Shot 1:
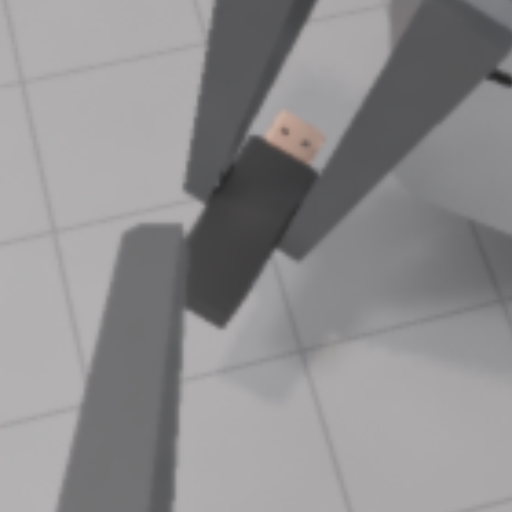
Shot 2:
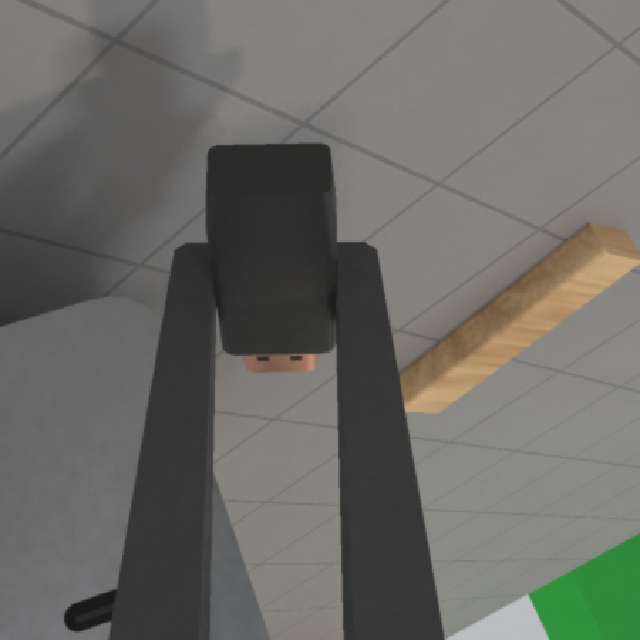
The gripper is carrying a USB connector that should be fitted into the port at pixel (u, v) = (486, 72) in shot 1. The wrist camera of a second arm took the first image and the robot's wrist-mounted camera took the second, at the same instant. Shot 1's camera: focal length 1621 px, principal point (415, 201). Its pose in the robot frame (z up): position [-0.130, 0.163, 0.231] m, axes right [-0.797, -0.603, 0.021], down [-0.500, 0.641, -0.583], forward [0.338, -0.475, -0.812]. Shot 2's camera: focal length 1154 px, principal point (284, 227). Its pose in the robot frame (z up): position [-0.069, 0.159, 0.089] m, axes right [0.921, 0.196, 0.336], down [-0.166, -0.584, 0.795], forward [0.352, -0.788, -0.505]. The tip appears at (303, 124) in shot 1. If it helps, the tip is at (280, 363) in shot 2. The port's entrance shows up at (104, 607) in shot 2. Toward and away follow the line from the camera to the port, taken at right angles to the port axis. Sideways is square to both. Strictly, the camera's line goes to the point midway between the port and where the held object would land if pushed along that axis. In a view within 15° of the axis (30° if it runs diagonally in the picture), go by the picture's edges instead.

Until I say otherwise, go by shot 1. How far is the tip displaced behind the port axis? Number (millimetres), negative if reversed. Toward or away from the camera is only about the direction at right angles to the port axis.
+24.7
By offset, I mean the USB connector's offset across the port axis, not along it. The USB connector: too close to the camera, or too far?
Too far
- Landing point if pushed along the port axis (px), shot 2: (280, 394)
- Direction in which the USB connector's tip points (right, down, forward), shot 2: [0.03, 0.59, 0.80]
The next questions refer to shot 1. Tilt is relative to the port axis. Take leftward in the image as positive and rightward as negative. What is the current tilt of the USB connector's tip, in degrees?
2°
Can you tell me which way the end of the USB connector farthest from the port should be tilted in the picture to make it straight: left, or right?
Left
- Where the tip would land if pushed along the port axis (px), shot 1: (328, 86)
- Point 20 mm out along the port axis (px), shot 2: (77, 551)
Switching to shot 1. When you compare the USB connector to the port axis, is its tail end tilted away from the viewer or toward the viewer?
Away
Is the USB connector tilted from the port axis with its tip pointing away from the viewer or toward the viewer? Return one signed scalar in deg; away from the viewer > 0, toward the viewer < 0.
-4
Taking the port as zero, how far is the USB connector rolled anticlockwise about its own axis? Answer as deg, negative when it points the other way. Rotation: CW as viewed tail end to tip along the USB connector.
-19
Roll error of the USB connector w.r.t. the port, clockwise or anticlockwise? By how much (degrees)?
Clockwise, 19°
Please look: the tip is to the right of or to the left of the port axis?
Left
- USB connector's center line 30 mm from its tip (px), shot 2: (270, 200)
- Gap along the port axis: 8.4 mm
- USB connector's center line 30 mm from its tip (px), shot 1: (208, 280)
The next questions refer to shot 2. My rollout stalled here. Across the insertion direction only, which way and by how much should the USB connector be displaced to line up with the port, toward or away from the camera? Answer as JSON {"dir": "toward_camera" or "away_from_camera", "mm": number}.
{"dir": "toward_camera", "mm": 20.4}
